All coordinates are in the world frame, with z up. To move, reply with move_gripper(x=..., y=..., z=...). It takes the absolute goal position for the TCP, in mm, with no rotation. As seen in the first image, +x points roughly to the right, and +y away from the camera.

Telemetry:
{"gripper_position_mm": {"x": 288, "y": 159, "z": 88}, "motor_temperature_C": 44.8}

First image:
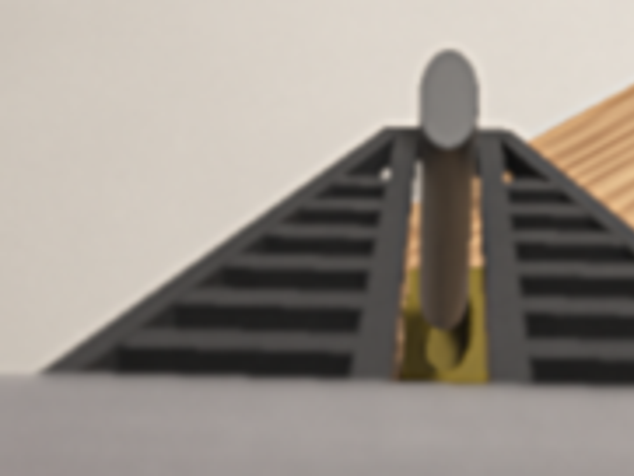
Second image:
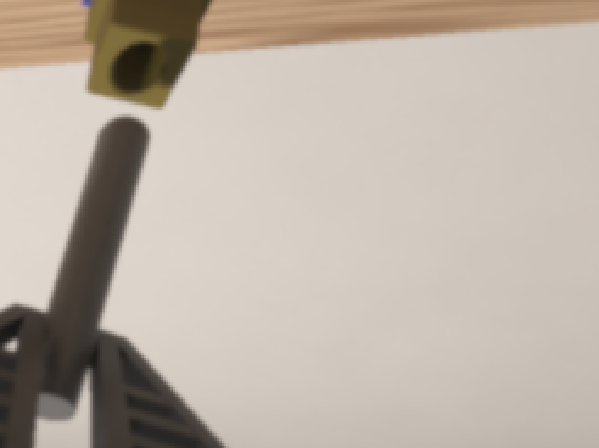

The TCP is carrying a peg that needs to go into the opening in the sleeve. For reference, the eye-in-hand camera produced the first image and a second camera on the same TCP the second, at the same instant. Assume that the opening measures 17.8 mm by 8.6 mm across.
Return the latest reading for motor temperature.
44.8 C
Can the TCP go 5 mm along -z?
move_gripper(x=288, y=159, z=83)
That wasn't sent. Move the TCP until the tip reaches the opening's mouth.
move_gripper(x=287, y=160, z=74)
